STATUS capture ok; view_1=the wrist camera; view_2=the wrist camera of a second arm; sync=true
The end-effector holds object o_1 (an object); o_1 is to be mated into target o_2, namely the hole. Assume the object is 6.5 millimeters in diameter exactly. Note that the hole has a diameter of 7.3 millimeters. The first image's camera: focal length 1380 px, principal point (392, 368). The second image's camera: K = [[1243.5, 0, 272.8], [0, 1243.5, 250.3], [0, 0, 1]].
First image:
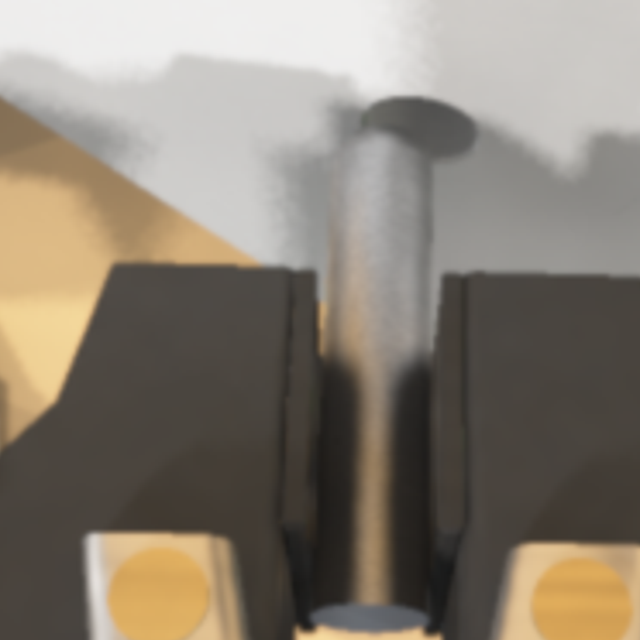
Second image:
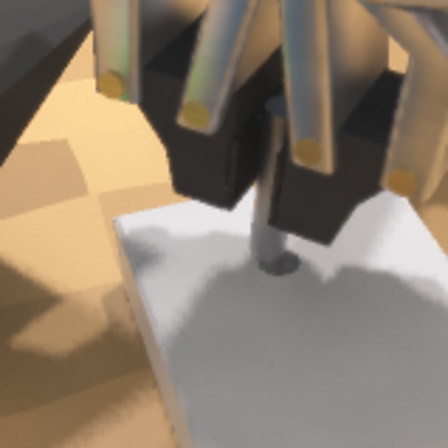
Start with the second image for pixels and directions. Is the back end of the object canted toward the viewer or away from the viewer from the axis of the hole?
Toward
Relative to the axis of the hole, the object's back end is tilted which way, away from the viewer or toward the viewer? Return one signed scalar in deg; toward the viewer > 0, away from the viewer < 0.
2
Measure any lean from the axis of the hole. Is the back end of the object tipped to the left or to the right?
right
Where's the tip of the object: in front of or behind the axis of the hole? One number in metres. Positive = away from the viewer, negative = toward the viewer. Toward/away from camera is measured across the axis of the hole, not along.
0.0005
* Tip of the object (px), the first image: (383, 133)
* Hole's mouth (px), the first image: (421, 131)
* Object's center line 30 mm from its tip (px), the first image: (370, 583)
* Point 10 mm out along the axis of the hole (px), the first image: (394, 267)
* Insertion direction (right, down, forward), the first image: [0.17, -0.91, 0.38]
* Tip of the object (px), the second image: (265, 259)
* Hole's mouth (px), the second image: (279, 261)
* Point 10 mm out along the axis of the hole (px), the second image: (276, 216)
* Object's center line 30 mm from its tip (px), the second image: (283, 118)
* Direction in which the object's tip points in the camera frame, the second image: [-0.10, 0.77, 0.63]
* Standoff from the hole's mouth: 0.0003 m
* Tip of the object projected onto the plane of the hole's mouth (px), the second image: (265, 261)
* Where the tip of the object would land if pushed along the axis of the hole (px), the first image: (383, 130)
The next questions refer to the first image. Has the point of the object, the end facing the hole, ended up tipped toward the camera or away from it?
Away from it
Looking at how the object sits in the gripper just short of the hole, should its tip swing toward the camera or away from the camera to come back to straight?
Its tip should swing 3° toward the camera.
